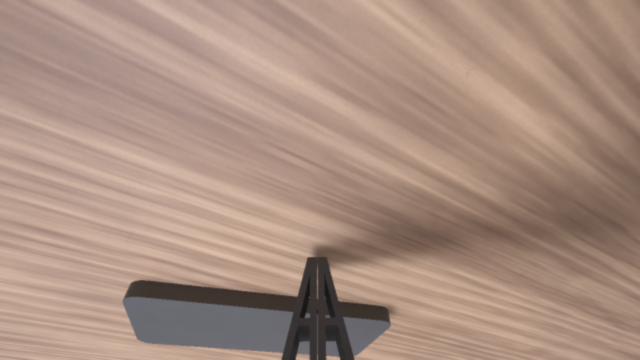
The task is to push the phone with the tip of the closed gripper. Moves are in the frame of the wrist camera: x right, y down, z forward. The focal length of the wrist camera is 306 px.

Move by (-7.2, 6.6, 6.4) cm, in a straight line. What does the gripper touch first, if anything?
The phone

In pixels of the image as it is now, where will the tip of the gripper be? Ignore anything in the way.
(207, 340)

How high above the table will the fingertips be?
0.4 cm
